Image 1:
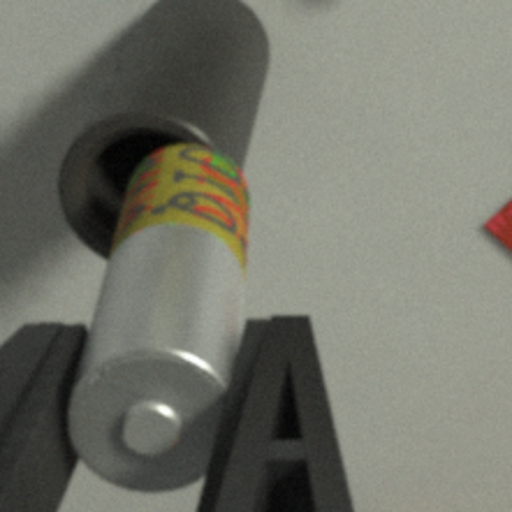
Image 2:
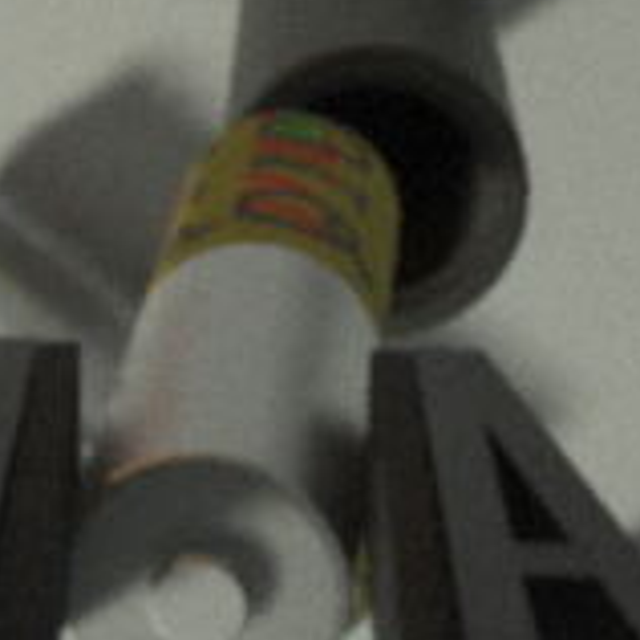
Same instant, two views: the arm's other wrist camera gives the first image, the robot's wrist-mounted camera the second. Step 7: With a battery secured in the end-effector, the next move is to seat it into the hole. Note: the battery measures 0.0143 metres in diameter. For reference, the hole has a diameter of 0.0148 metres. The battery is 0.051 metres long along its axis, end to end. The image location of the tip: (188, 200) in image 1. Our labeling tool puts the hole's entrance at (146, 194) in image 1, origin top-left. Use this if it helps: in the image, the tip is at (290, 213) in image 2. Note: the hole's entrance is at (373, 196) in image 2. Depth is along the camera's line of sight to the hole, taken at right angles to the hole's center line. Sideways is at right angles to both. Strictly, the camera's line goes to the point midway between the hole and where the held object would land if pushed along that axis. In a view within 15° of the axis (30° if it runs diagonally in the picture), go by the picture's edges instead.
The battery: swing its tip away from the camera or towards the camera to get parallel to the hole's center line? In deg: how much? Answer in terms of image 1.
towards, 3.0°
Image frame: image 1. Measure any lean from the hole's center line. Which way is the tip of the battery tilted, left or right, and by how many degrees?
Left, 3.1 degrees
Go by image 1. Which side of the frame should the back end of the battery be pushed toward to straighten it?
Left
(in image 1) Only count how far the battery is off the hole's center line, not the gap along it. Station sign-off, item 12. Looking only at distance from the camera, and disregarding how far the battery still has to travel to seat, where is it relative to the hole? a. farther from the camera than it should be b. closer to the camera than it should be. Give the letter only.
b
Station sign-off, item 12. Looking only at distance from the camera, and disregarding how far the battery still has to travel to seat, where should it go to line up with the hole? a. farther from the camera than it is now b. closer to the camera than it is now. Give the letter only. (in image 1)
a
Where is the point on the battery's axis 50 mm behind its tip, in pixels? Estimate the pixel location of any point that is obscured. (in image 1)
(151, 424)
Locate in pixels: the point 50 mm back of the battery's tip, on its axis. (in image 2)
(202, 592)
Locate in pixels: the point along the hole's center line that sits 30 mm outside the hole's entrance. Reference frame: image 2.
(384, 376)
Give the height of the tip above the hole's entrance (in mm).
2.9 mm
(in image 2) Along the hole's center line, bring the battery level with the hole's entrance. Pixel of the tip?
(290, 198)
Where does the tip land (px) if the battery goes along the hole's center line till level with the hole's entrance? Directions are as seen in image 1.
(192, 190)
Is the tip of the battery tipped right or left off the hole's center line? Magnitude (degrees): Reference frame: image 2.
right, 4.1°
